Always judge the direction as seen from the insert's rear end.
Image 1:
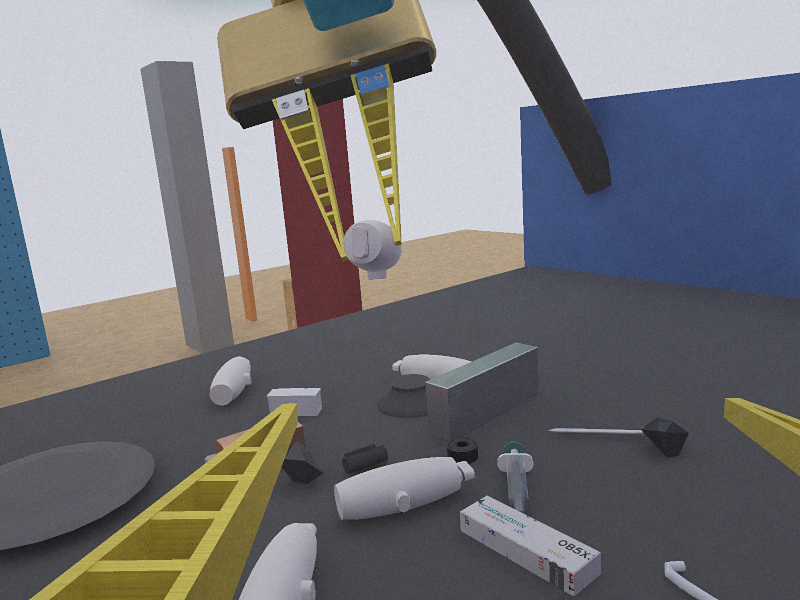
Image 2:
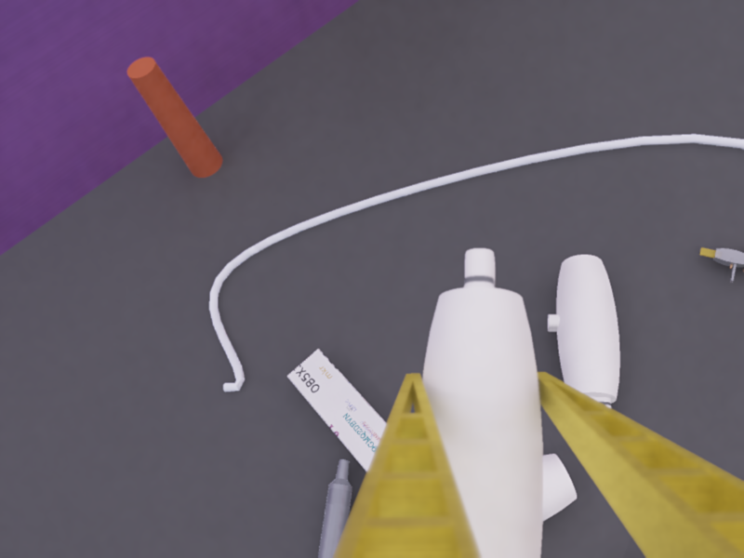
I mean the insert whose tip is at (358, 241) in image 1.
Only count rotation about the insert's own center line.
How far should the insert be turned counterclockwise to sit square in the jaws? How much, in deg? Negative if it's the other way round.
-13.3

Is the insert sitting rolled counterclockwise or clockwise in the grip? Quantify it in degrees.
counterclockwise, 13.3°
